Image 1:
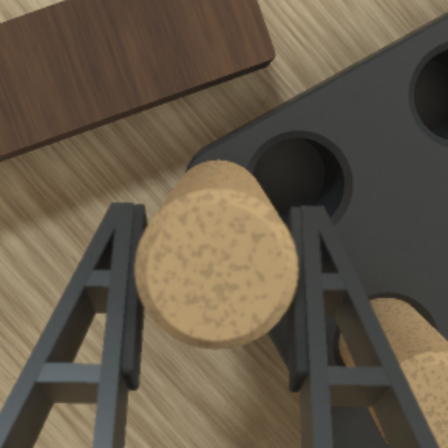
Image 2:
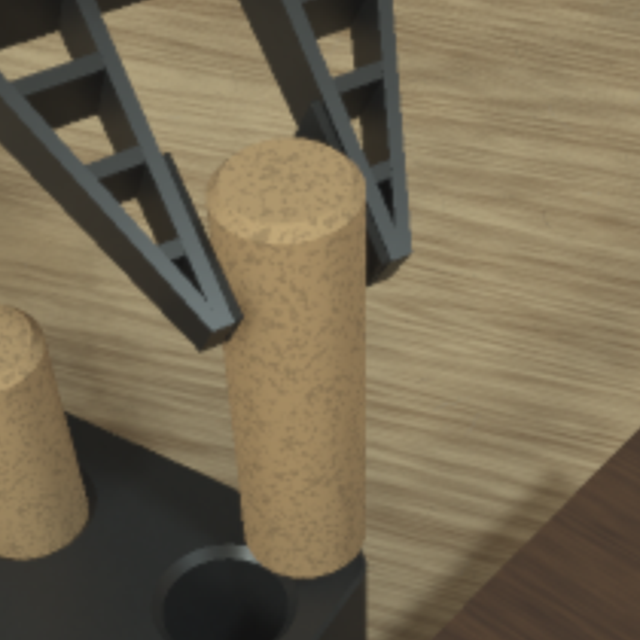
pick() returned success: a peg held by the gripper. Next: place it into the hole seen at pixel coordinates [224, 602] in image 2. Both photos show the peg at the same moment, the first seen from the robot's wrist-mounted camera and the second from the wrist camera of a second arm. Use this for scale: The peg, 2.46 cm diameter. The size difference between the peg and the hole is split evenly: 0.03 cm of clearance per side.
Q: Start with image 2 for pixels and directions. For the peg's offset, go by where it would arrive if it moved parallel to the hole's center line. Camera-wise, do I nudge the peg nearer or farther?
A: nearer
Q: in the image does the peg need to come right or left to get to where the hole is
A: left
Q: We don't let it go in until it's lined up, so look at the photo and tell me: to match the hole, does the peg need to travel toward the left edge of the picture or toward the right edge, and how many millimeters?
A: Toward the left edge, 17.6 mm
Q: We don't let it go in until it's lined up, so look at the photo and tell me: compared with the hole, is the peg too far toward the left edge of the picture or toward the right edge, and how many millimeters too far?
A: Toward the right edge, 17.6 mm
